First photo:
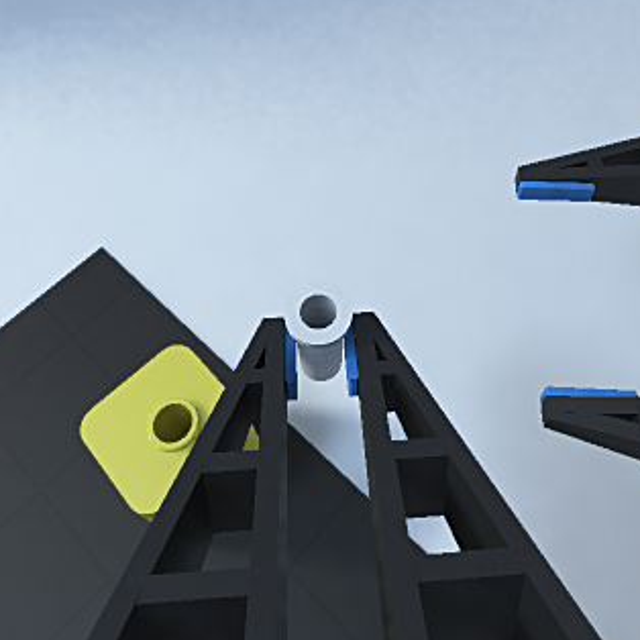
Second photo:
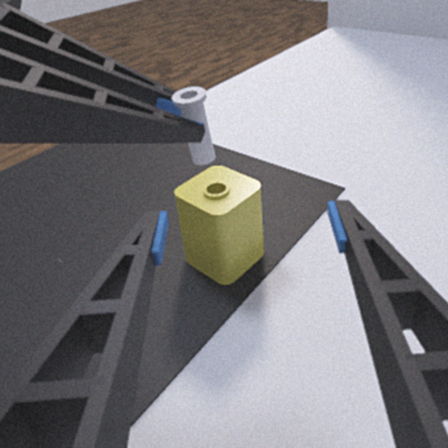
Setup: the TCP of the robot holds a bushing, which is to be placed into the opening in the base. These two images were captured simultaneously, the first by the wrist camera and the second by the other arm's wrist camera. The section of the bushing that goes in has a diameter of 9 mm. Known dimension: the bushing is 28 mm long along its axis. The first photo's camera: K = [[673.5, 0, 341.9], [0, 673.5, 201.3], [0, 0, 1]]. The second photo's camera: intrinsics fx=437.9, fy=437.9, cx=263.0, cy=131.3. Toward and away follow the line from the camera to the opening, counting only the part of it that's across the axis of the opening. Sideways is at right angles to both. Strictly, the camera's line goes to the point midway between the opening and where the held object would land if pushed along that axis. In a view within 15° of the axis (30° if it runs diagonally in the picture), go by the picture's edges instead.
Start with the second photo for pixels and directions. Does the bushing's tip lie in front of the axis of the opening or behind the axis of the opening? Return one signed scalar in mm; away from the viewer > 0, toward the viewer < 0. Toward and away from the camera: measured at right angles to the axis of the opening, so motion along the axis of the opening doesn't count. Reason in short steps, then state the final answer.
The second photo: tip at [204, 158], opening at [216, 188]
The first photo: tip at [320, 360], opening at [172, 423]
Let g be the gap along the axis, d the offset away from the second photo's camera, and s the offset to the right in the second photo
s ≈ -3.8 mm
In the second photo it looks 12.3 mm out along the axis: 0.82 g + 0.57 d + 0.01 s = 12.3
In the first photo it looks 30.2 mm across the axis (right is positive): -0.74 d + 0.67 s = 30.2
Solving: g = 45.8 mm, d = -44.3 mm
Final answer: -44.3
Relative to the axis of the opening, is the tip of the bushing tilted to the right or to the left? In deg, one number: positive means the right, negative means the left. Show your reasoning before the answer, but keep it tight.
Tip at [204, 158]
20 mm back along its center line: [193, 114]
If it were straight, that would be at [198, 112]
The difference has a component of 4.9 px to the left
At about 2.73 px/mm, that's 4.9 / 2.73 = 1.8 mm
Its tail end leans asin(1.8 / 20) = 5° that way, so its tip points to the right
Final answer: 5
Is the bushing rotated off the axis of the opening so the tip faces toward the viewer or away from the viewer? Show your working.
Tip at [204, 158]
20 mm back along its center line: [193, 114]
If it were straight, that would be at [198, 112]
The difference has a component of 1.6 px toward the viewer
At about 1.12 px/mm, that's 1.6 / 1.12 = 1.4 mm
Its tail end leans asin(1.4 / 20) = 4° that way, so its tip points away from the viewer
Final answer: Away
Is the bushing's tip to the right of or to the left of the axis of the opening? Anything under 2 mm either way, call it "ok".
Left
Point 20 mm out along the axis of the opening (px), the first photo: [151, 397]
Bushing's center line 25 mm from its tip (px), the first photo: [318, 318]
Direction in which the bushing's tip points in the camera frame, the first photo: [-0.01, 0.51, 0.86]
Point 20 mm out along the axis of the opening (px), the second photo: [212, 156]
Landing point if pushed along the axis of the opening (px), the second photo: [215, 246]
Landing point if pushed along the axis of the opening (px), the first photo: [336, 426]
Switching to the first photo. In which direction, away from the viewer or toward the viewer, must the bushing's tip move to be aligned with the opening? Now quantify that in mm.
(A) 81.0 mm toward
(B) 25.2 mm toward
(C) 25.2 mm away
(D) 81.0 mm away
C
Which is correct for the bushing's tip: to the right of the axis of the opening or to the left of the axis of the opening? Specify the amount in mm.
Right, 36.9 mm
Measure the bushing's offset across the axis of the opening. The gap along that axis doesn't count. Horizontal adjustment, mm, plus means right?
-36.9 mm
